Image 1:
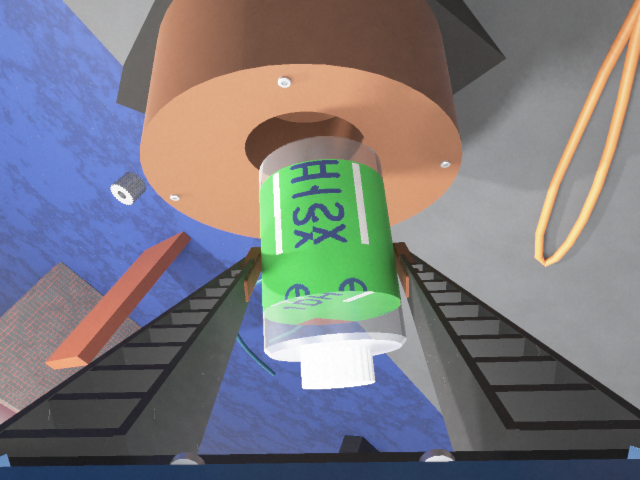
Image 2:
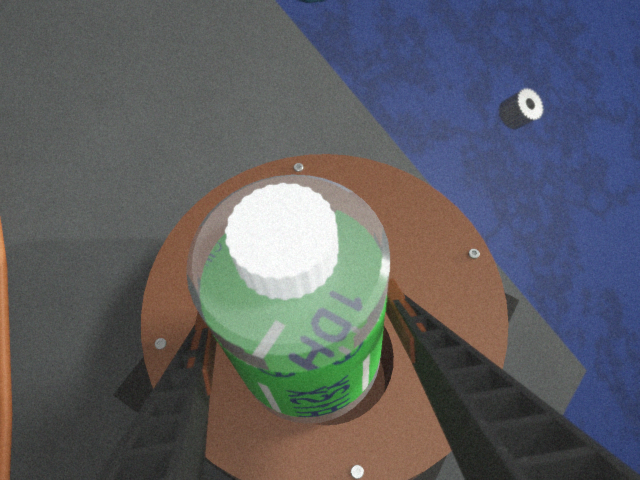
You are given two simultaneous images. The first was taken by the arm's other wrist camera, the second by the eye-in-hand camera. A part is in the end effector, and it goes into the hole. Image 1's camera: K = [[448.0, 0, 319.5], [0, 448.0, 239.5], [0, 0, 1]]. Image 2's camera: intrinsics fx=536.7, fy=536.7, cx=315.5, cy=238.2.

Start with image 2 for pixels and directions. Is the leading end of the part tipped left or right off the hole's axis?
Right
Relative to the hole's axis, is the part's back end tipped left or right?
Left
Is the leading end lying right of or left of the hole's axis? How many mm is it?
6.0 mm left
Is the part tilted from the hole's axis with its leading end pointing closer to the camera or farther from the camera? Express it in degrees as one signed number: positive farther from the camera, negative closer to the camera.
-1
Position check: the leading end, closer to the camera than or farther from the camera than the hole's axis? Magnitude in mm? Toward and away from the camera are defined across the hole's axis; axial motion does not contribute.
2.4 mm closer
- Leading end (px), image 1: [319, 169]
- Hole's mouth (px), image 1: [305, 151]
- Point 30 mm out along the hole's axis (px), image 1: [306, 209]
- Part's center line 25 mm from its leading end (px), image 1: [324, 220]
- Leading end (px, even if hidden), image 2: [310, 353]
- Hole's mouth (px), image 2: [325, 354]
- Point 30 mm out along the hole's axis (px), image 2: [325, 329]
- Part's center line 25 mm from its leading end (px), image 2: [304, 329]
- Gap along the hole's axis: 10.9 mm
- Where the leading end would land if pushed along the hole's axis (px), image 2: [311, 361]
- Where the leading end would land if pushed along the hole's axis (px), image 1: [319, 148]
